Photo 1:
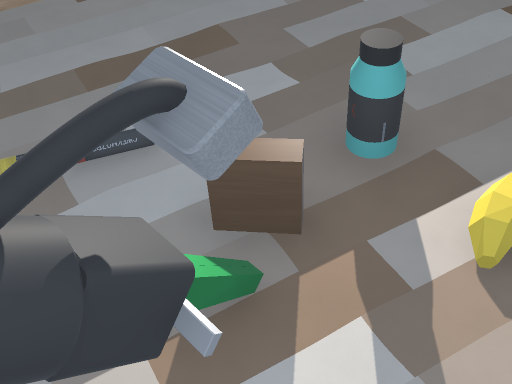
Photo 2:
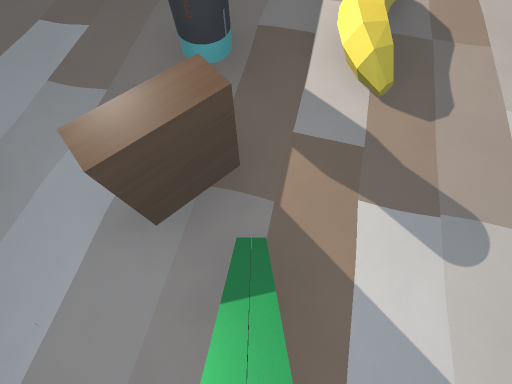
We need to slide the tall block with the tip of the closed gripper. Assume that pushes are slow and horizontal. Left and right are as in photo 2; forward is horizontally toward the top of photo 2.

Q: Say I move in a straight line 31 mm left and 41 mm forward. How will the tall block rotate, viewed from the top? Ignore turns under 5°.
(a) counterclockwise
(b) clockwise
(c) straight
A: a

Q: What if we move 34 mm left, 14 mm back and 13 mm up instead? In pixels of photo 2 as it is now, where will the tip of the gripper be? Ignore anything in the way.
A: (171, 273)

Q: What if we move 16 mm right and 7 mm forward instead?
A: (282, 231)
